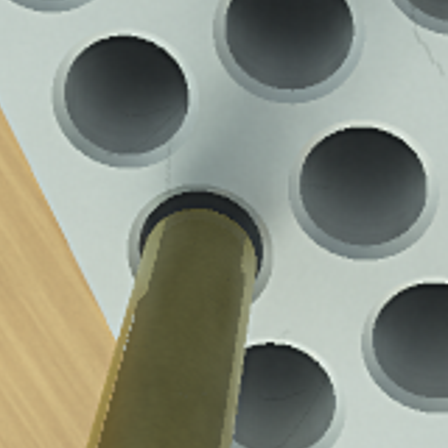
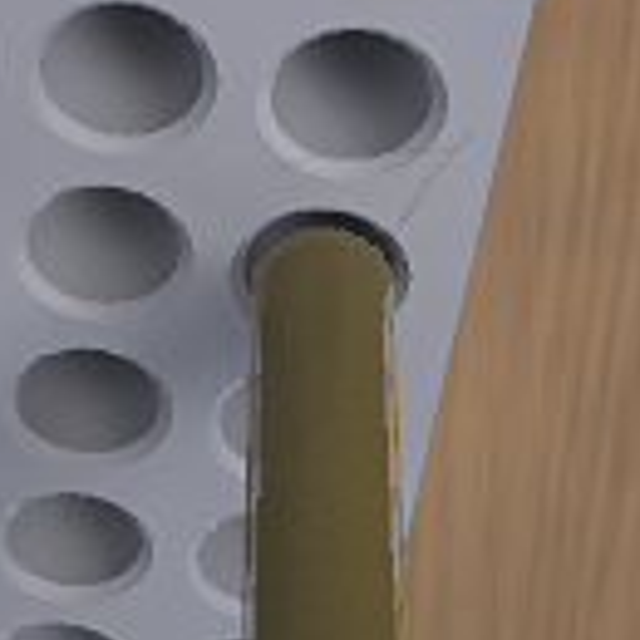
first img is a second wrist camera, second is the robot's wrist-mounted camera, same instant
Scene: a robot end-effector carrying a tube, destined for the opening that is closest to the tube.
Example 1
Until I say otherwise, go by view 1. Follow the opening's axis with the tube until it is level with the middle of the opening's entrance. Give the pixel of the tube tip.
(200, 257)
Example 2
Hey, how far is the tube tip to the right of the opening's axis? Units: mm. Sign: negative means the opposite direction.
0
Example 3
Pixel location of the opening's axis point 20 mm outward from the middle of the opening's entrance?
(183, 331)
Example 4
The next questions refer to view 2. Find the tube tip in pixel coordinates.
(322, 275)
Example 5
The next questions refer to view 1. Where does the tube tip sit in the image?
(200, 258)
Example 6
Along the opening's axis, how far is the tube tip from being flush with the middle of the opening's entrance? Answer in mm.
0 mm
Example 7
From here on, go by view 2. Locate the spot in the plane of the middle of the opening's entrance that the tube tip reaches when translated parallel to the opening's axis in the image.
(322, 274)
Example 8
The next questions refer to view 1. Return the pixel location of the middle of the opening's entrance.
(199, 253)
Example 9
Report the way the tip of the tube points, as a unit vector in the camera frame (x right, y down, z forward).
[0.14, -0.19, 0.97]
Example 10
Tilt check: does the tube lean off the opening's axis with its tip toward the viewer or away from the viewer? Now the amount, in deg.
0°
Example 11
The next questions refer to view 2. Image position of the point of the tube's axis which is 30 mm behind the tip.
(323, 521)
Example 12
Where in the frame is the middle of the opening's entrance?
(319, 277)
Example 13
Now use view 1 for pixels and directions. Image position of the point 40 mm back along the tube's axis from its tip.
(162, 433)
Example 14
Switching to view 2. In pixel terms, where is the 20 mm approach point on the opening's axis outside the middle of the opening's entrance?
(320, 434)
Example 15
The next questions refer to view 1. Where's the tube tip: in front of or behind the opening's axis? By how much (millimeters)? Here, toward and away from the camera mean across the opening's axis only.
Behind, 1 mm
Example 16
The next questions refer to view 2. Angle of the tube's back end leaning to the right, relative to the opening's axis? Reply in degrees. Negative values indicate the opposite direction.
0
